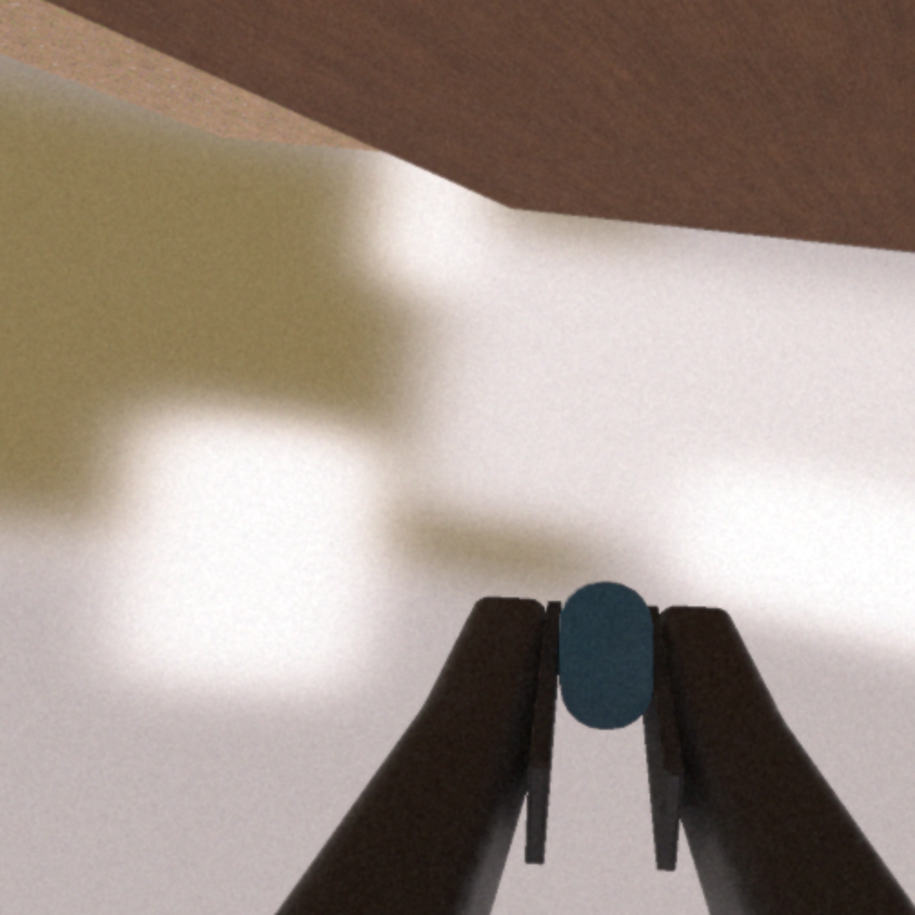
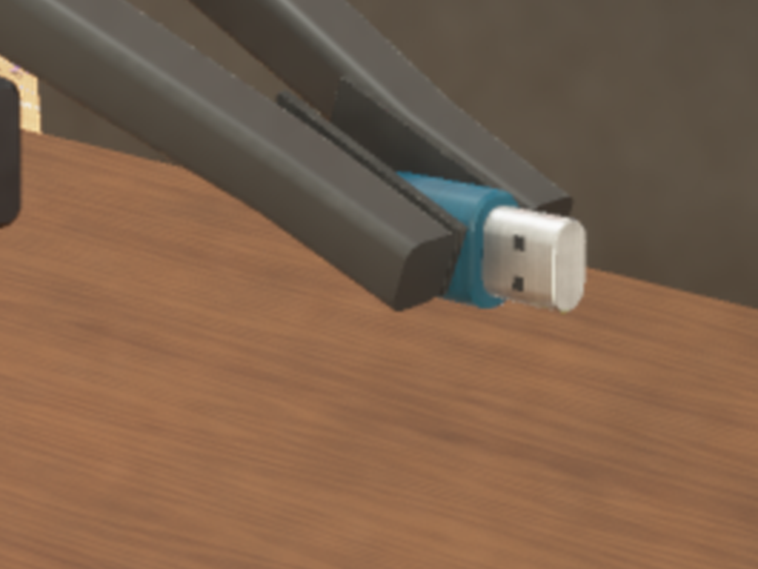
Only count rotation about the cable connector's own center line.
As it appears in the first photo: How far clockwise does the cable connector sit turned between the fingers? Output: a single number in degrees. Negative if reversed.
-2.9
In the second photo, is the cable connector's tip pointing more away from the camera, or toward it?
toward
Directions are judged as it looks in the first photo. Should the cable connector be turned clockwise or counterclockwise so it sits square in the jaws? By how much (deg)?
clockwise, 2.9°
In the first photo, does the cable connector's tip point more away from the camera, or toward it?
away
